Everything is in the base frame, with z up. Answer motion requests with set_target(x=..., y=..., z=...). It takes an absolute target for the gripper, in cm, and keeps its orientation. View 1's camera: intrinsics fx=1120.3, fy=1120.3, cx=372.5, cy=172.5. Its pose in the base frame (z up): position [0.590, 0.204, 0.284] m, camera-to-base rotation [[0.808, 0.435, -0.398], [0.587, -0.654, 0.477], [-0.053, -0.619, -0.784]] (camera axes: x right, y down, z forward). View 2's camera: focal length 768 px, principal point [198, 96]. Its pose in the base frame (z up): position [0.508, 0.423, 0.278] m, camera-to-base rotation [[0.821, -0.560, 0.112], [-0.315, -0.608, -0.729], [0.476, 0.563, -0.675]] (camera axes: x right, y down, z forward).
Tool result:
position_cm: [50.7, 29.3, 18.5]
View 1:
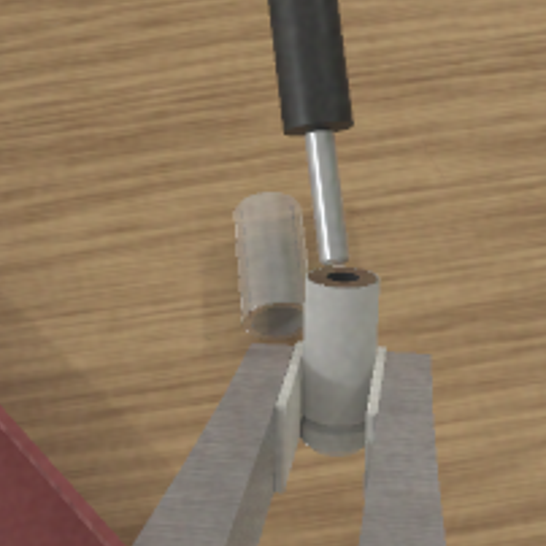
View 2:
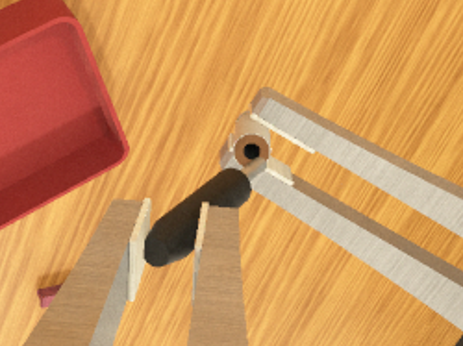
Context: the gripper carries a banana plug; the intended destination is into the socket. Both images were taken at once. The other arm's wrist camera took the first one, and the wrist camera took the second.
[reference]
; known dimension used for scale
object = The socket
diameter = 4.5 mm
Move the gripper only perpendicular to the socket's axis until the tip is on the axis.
set_target(x=50.6, y=29.5, z=18.3)
